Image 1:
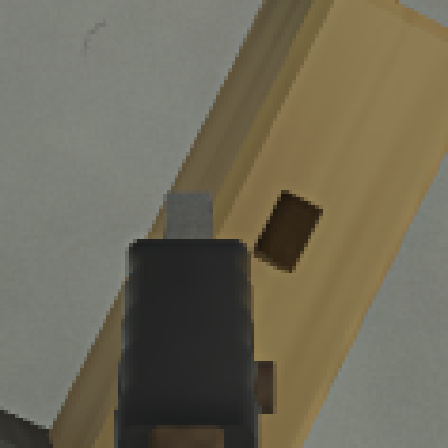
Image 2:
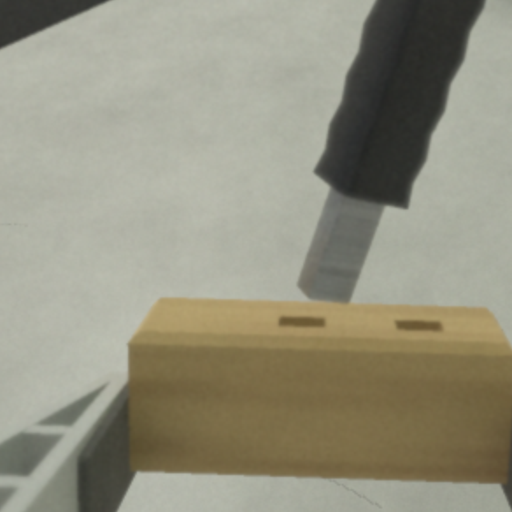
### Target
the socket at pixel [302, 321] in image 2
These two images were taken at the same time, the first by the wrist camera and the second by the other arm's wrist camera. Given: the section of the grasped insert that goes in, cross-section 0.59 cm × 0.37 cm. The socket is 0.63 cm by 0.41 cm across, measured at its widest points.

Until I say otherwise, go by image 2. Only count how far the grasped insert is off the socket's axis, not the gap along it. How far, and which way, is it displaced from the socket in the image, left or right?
2.5 mm right
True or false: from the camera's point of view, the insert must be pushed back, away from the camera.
True
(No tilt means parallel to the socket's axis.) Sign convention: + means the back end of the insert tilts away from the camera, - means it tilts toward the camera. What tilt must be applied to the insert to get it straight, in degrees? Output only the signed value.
+3
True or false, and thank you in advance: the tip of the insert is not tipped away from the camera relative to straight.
False
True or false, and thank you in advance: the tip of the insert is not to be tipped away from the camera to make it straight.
True
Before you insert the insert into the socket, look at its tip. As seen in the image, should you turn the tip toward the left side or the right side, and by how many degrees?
The right side, 17 degrees
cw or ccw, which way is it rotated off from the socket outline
ccw
